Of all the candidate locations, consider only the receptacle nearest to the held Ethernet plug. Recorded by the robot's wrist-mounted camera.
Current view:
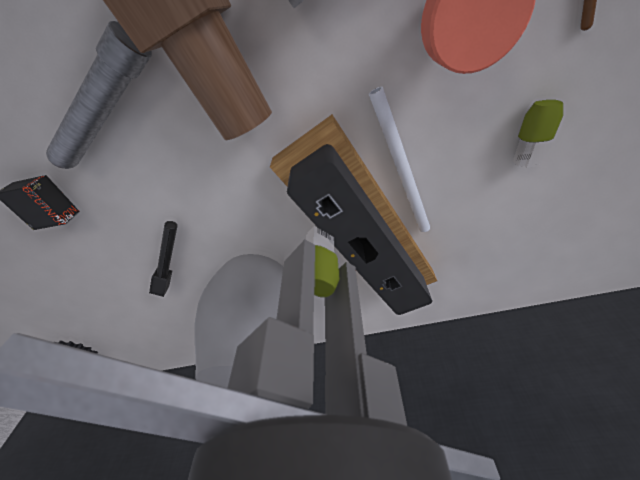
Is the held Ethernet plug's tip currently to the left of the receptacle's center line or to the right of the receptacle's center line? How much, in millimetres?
Left, 5.2 mm

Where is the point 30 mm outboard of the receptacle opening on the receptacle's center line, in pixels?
x=331, y=244

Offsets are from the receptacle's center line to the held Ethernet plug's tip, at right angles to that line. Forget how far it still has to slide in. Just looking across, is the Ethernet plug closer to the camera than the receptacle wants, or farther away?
farther away

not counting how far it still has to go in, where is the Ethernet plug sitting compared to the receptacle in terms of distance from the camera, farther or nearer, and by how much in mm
farther, 3.4 mm

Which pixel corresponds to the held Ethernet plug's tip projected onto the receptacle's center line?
x=330, y=229

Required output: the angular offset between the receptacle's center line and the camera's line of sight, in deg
34.0°

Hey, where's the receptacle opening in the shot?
x=329, y=206

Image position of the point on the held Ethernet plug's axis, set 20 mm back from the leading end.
x=319, y=265

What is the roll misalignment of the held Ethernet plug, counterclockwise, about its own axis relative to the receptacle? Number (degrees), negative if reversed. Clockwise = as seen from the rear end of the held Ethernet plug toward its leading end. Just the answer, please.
18.4

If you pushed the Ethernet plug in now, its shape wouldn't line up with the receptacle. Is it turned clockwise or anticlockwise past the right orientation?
It's turned anticlockwise past it.

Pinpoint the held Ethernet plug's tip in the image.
x=319, y=235

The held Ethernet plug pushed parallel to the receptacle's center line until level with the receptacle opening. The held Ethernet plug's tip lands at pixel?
x=319, y=212

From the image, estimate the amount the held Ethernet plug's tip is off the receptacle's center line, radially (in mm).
6.2 mm
